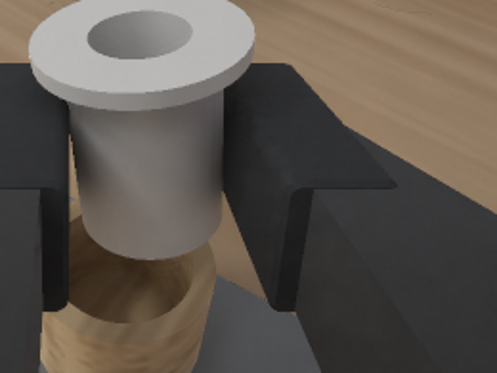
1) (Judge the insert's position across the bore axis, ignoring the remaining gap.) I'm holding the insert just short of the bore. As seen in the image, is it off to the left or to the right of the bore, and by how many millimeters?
To the right, 3 mm
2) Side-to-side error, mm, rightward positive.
3 mm
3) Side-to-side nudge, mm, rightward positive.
-3 mm
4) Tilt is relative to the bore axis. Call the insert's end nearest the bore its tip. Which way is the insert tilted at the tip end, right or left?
Right
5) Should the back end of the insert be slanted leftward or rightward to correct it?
It should be slanted rightward.
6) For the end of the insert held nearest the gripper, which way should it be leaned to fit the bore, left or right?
right
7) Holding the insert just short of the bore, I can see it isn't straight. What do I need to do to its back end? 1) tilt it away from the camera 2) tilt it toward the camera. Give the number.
2
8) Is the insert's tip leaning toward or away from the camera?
It's leaning toward the camera.
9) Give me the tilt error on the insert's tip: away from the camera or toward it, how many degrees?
Toward the camera, 7°
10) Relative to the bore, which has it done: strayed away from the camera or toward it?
away
